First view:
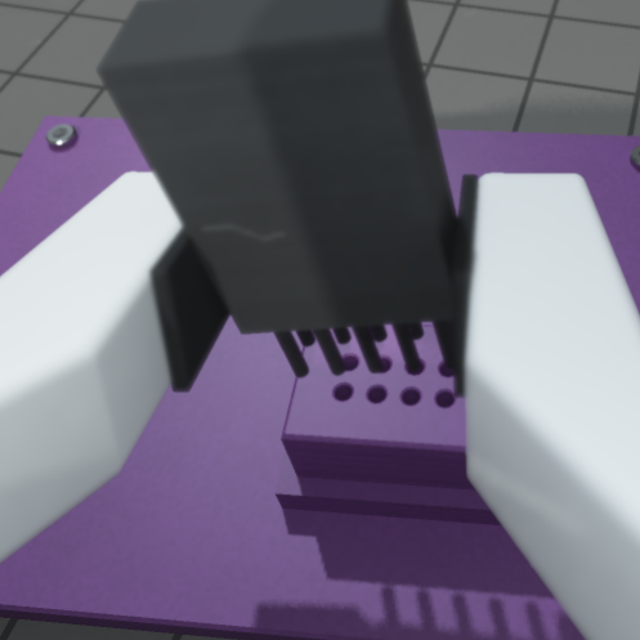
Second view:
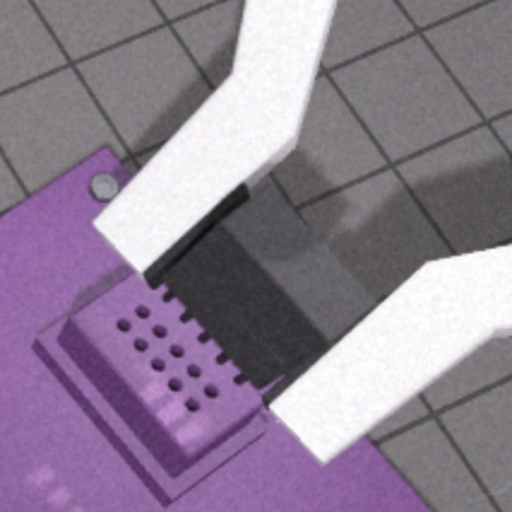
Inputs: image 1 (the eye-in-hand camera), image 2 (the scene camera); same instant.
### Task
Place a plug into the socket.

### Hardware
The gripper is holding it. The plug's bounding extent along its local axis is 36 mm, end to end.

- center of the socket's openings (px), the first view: [413, 381]
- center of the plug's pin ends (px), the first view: [378, 351]
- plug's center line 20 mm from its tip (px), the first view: [318, 193]
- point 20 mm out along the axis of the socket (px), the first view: [394, 262]
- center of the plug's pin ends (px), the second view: [211, 331]
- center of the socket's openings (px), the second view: [167, 357]
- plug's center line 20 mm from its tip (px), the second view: [258, 294]
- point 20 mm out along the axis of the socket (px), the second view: [205, 300]
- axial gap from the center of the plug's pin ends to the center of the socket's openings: 10.0 mm
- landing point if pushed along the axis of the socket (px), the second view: [192, 358]
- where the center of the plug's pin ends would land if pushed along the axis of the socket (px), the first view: [389, 404]
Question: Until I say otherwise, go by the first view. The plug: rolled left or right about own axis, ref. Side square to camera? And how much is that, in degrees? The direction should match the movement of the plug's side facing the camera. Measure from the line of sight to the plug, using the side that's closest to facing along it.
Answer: 22.9° left
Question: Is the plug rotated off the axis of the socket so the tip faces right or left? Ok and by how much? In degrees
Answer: 6.1° right
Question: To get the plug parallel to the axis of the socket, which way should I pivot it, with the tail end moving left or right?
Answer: right
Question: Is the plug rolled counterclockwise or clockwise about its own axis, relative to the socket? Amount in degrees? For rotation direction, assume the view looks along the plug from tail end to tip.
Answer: 3.0° counterclockwise
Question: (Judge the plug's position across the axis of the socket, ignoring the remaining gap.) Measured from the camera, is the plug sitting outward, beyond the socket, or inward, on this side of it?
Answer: Inward
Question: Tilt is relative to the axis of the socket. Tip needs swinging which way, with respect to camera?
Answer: Away from the camera.
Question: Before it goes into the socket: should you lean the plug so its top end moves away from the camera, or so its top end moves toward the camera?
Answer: toward
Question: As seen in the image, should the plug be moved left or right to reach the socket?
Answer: Right
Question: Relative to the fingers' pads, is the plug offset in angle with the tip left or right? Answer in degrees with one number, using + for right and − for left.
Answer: 7.7
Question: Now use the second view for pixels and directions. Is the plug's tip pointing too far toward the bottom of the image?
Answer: No
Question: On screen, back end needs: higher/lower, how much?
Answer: Higher, 9.0°
